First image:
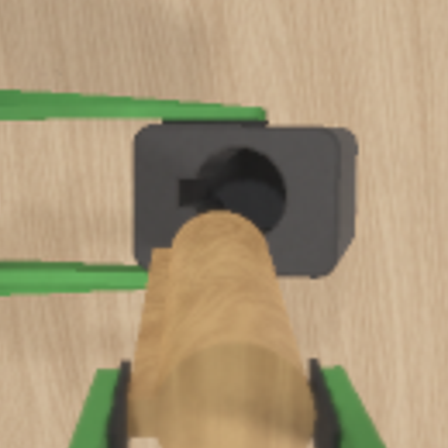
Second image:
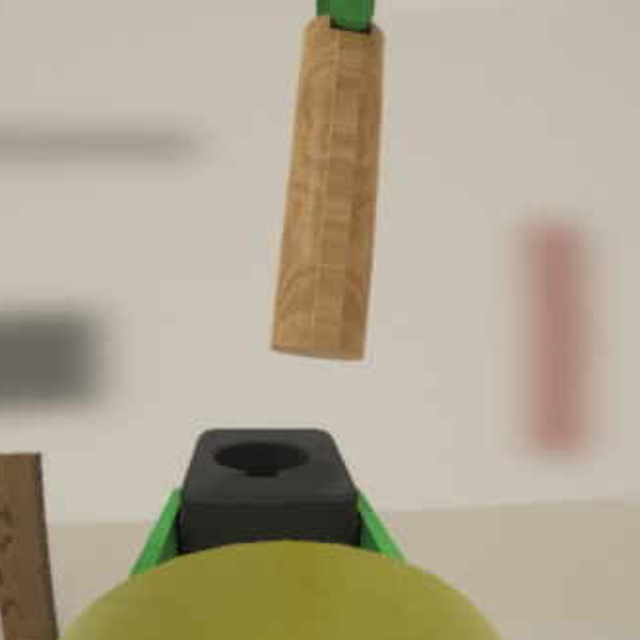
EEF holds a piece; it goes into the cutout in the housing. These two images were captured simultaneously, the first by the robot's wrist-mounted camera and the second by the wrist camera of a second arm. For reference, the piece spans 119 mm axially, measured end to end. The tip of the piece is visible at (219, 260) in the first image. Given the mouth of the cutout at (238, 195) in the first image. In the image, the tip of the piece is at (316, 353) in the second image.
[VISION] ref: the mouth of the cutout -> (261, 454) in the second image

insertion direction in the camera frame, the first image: [0.21, -0.22, 0.95]
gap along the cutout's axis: 32 mm

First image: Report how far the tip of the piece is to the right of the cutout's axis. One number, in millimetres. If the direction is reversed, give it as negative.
1
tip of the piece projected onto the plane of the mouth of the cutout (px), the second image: (313, 453)

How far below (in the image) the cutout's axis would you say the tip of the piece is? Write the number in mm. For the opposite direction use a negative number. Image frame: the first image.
17
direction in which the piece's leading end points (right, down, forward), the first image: [-0.02, -0.33, 0.94]
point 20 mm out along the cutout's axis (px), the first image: (226, 199)
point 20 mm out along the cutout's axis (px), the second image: (261, 392)

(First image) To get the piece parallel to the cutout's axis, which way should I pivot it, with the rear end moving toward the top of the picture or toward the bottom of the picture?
up

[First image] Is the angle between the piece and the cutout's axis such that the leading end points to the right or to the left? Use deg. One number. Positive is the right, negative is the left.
-13.0

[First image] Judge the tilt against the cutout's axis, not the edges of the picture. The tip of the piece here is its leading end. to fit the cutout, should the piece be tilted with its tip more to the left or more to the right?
right
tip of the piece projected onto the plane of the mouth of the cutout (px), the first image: (239, 247)

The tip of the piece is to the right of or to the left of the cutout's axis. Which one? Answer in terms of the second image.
right

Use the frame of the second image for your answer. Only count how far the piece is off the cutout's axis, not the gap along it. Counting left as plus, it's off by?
-17 mm
